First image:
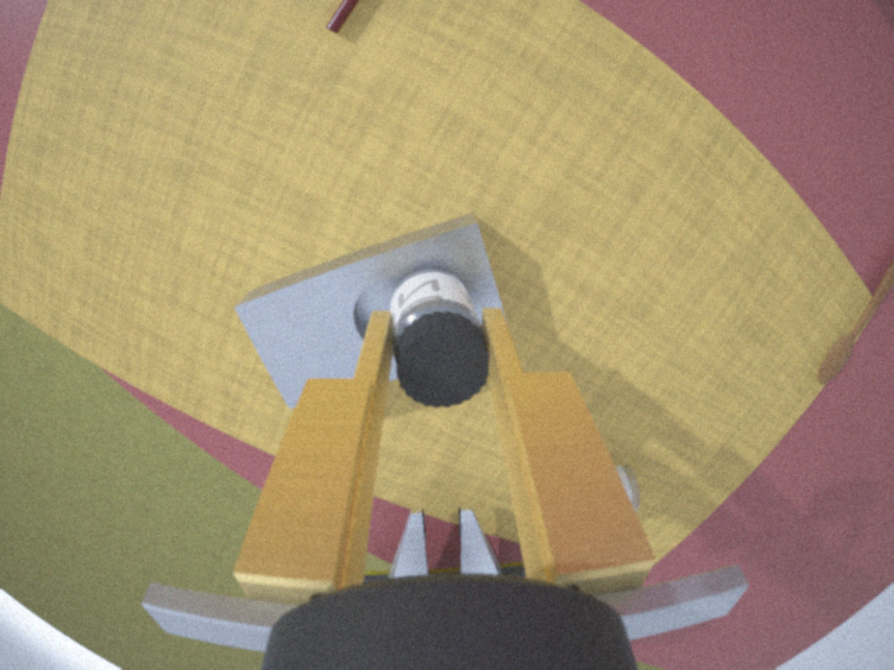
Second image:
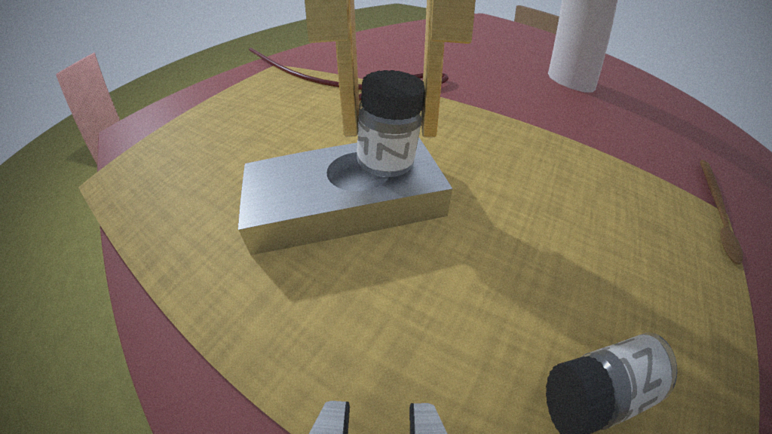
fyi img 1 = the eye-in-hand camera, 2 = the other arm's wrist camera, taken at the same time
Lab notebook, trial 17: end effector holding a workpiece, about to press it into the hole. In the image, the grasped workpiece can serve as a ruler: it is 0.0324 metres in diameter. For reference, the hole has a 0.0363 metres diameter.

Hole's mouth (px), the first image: (395, 317)
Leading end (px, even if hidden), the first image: (429, 303)
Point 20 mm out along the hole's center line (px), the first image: (392, 339)
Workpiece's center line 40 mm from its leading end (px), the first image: (441, 355)
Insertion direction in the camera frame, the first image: [-0.03, -0.45, 0.89]
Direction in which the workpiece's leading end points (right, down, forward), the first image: [-0.13, -0.50, 0.86]
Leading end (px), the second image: (385, 160)
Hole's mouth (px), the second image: (358, 170)
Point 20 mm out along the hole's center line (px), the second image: (356, 139)
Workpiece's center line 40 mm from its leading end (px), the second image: (392, 98)
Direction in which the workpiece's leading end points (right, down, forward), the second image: [-0.09, 0.65, 0.75]
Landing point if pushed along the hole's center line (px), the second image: (385, 163)
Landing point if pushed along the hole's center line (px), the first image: (429, 301)
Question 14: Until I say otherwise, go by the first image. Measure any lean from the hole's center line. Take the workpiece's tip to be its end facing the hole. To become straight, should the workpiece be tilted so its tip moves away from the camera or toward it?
It should be tilted so its tip moves away from the camera.
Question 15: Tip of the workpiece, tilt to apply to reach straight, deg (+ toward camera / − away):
-3°
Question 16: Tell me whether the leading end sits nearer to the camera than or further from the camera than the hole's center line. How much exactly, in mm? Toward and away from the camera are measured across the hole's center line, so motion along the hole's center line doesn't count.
Nearer, 8.6 mm
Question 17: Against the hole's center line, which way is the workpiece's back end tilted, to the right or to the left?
Right
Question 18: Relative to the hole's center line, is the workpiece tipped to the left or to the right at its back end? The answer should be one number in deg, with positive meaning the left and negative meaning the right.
-6
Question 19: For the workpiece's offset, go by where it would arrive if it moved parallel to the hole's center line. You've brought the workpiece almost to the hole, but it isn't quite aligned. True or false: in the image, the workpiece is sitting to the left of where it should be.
False
